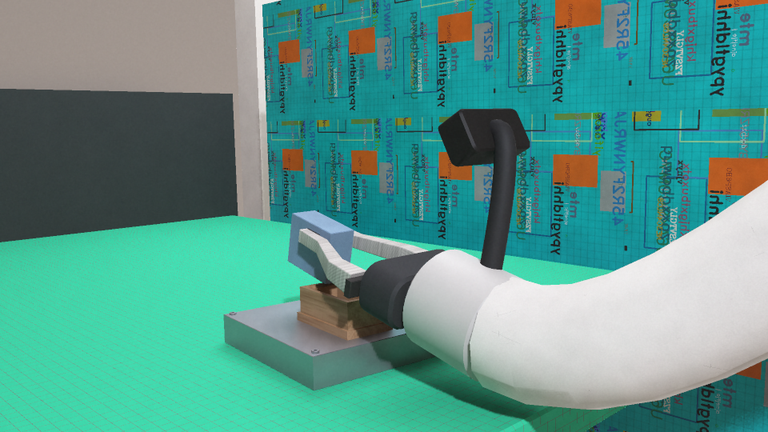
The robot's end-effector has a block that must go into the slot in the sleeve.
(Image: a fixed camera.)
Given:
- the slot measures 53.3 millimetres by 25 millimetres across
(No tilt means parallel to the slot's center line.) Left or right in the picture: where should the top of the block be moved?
Left

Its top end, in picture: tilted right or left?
right
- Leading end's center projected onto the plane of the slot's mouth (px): (317, 279)

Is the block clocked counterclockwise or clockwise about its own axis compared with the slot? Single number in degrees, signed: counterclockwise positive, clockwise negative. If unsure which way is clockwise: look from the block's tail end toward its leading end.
4
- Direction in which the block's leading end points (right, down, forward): [-0.13, 0.95, 0.29]
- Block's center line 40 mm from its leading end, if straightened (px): (315, 220)

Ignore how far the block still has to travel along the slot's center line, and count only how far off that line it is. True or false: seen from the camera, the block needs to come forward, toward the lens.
True

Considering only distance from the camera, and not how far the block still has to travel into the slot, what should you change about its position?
Move it closer to the camera
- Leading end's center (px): (317, 270)
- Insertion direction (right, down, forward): [0.02, 0.99, 0.13]
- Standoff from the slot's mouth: 8 mm

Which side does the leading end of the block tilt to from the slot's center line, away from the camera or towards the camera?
Away

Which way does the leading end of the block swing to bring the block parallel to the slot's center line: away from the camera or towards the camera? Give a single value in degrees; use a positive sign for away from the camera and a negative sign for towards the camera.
-11
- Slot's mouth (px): (342, 290)
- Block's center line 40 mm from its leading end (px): (322, 222)
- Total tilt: 13 degrees
